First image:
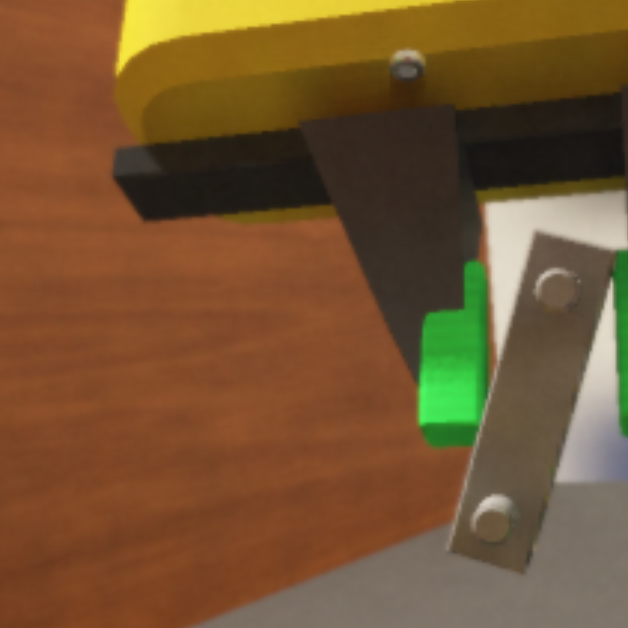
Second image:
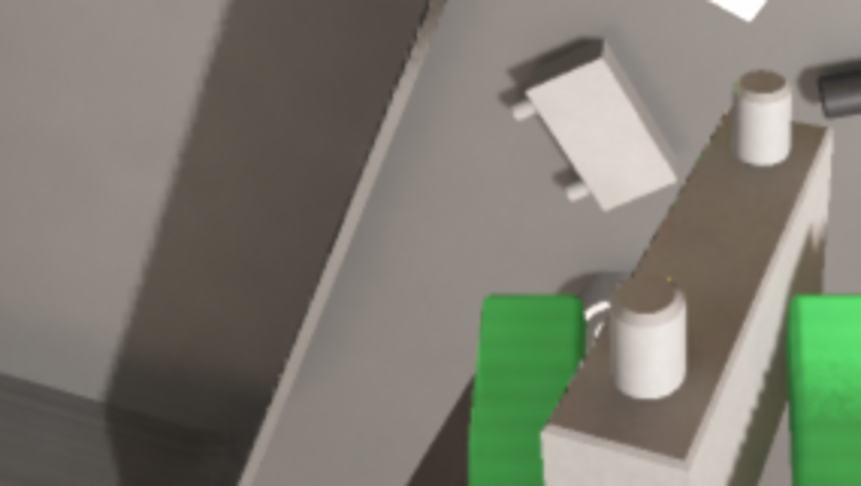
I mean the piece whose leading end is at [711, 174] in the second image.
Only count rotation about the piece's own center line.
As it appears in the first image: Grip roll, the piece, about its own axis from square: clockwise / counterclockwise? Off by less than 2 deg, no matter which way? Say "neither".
Clockwise

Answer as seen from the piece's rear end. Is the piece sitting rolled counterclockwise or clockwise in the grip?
Counterclockwise

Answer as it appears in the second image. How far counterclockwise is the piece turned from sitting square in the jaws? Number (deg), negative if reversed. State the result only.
-19

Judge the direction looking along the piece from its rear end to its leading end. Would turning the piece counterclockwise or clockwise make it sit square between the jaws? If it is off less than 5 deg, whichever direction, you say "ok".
Clockwise
